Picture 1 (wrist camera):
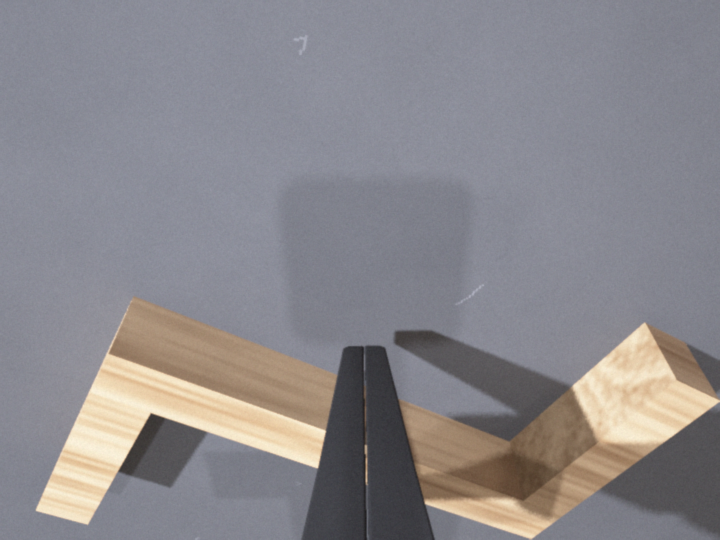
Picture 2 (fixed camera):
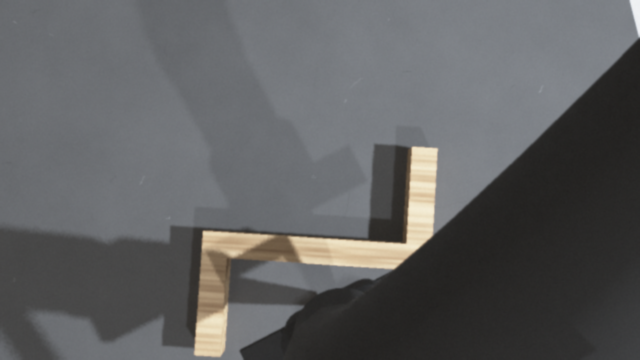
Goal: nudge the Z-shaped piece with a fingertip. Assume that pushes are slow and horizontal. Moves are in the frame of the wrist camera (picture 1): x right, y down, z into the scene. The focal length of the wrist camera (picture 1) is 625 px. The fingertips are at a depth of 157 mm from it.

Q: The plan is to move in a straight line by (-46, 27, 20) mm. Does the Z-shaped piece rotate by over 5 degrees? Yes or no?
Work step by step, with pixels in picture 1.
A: The push goes from (364, 351) to (200, 437).
In picture 1, it goes mostly left.
The center of mass is at (351, 428). Projected to the push's height, it's at (350, 438).
The push's line passes above the center of mass.
Pushing left, above the center of mass, turns it counterclockwise.
Answer: Yes
